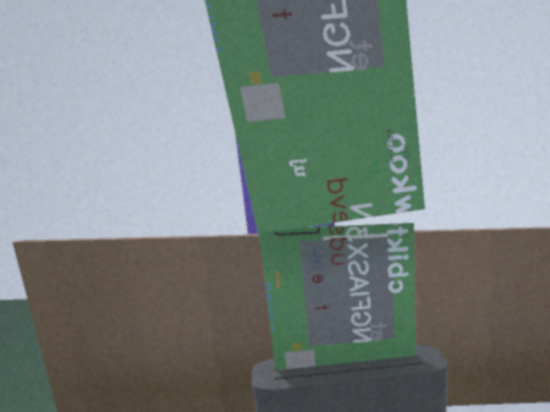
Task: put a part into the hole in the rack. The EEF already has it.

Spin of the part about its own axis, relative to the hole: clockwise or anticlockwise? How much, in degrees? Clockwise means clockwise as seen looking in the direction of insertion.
0.3° clockwise

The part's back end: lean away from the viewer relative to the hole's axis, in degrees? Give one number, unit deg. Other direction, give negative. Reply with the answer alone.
-3.1

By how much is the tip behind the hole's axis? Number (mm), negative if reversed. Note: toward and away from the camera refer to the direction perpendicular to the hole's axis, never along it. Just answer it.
-6.8

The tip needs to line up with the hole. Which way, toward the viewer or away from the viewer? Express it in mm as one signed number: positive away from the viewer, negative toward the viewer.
+6.8

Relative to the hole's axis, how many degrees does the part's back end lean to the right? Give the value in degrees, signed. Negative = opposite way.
-5.6

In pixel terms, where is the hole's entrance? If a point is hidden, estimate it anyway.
(350, 370)

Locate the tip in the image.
(344, 221)

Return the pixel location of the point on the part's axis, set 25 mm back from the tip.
(330, 137)

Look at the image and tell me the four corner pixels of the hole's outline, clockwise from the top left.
(275, 377), (420, 362), (421, 364), (276, 379)

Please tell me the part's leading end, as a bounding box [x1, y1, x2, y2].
[262, 209, 421, 233]

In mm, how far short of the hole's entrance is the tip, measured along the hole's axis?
55.6 mm

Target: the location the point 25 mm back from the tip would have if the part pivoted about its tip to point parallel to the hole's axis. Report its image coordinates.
(339, 137)

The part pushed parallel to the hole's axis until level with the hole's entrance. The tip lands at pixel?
(353, 378)
